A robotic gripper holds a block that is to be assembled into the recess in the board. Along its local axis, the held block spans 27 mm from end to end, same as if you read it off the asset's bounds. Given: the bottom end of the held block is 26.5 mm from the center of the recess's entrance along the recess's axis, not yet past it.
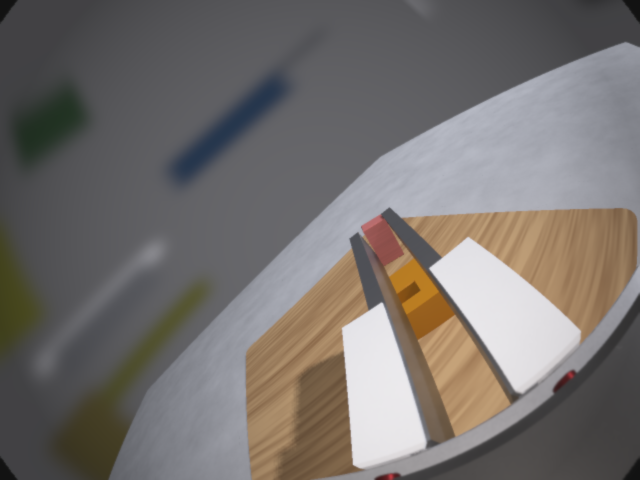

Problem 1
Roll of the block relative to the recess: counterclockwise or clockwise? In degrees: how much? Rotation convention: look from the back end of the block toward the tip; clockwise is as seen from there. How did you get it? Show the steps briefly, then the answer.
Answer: Across its tip, its midline runs from (382, 262) to (401, 251)
Matched to the recess, that would run from (382, 262) to (401, 251)
So it's rolled about 0°
Answer: 0°

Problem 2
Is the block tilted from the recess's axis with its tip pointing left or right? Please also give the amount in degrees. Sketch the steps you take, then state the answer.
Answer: Tip at (392, 257)
20 mm back along its center line: (377, 231)
If it were straight, that would be at (373, 233)
The difference has a component of 4.1 px right
At about 1.65 px/mm, that's 4.1 / 1.65 = 2.5 mm
Its back end leans asin(2.5 / 20) = 7° that way, so its tip points left
Answer: Left, 7°

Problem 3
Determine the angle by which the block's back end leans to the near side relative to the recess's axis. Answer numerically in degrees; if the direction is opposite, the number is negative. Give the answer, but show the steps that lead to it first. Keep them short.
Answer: If it were straight, the block would be seen about 63° from end-on
It's seen about 63° from end-on
Its back end leans 63 - 63 = 0°
Answer: 0

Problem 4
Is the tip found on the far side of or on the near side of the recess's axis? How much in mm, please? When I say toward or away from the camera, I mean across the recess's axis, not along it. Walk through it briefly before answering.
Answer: Tip at (392, 257), recess at (406, 292)
Gap along the axis ≈ 26.5 mm
Pushed straight in, it lands at (412, 284)
Its miss has a component of 2.4 px to the far side
Scale that way ≈ 0.84 px/mm
Offset = 2.4 / 0.84 = 2.9 mm
Answer: Far side, 2.9 mm

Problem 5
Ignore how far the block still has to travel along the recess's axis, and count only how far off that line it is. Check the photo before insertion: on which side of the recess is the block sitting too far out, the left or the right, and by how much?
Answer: The right, 7.0 mm

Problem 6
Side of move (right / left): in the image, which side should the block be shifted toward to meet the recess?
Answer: Left
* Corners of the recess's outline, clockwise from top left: (393, 294), (413, 280), (419, 290), (398, 305)
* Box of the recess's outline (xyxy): [393, 280, 419, 305]
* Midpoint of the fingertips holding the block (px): (380, 236)
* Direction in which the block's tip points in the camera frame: [0.55, 0.80, 0.24]
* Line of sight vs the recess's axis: 55°
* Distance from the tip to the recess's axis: 7.5 mm
